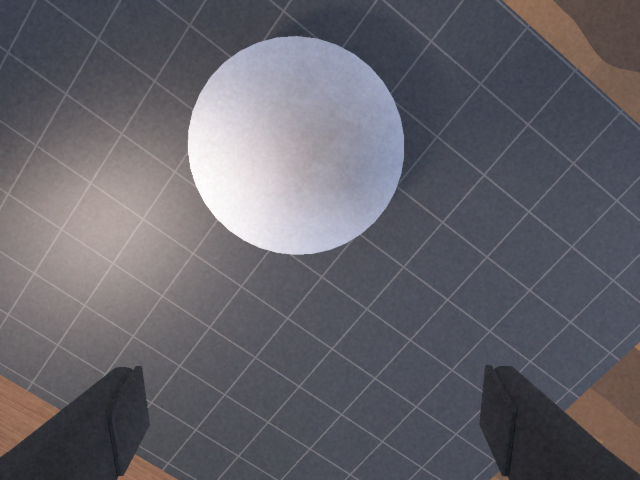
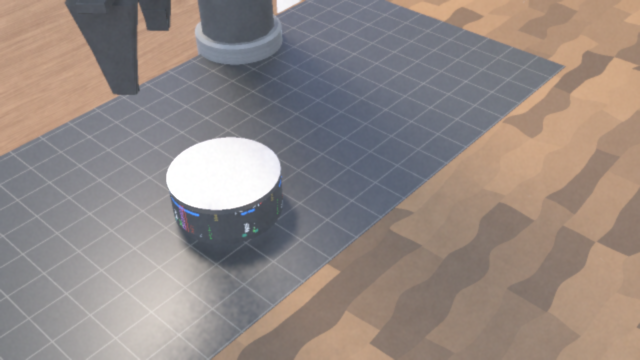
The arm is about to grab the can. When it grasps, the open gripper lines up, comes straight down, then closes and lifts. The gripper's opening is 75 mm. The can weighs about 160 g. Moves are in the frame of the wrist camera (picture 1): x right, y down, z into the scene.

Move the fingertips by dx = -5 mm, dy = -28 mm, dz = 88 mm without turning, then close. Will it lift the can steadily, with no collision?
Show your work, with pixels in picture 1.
Open fingertips: (209, 257) and (396, 256)
Their height above the table: 44 mm
Way in: clear.
Between the pads: nothing. They close 9 mm short of it.
Answer: No.

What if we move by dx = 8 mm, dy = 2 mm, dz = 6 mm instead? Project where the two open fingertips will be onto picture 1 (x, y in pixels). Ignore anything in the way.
(190, 397) and (508, 397)

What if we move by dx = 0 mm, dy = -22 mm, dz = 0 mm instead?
(146, 299) and (481, 297)

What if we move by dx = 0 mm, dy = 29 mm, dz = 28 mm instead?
(180, 466) and (449, 466)

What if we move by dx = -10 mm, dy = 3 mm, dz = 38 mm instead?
(157, 365) and (407, 364)

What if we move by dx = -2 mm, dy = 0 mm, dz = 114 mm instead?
(229, 317) and (395, 316)

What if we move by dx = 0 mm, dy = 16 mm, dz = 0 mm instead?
(146, 467) and (481, 467)

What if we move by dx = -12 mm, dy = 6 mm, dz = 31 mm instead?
(143, 381) and (404, 381)

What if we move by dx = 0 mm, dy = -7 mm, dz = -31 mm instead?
(80, 411) and (544, 411)
